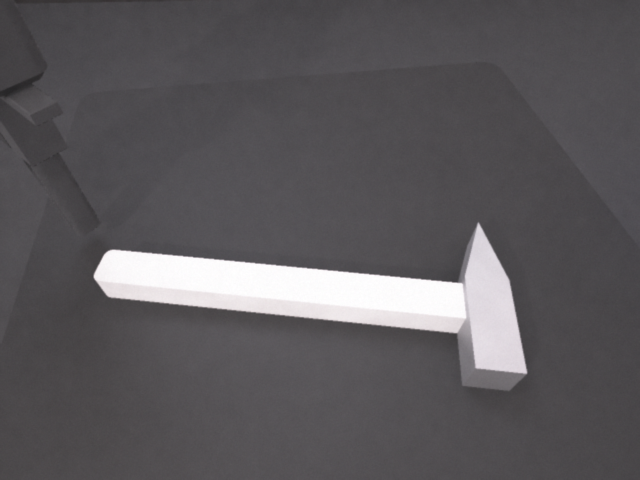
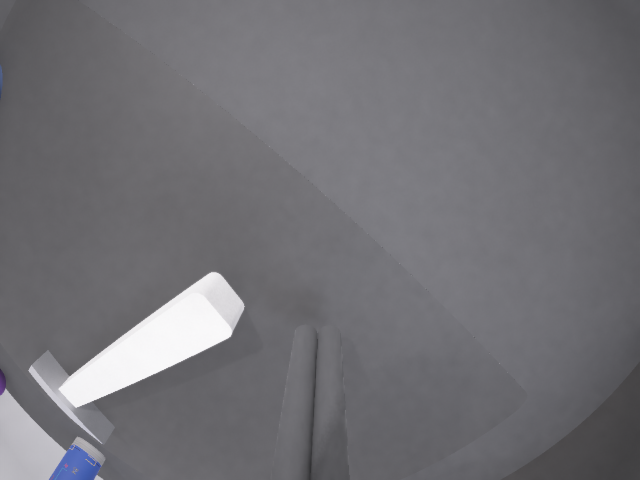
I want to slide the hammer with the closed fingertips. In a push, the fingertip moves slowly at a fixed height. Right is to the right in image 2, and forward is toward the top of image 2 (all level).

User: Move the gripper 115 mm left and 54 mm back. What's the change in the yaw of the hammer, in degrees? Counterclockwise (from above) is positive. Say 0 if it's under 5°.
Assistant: 0

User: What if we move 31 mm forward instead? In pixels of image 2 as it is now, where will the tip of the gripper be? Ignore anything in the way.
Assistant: (317, 263)

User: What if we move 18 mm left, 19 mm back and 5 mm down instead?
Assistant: (277, 364)

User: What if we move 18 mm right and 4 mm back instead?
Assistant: (365, 347)

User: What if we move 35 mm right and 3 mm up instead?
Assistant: (410, 343)

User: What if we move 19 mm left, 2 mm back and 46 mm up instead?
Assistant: (238, 444)
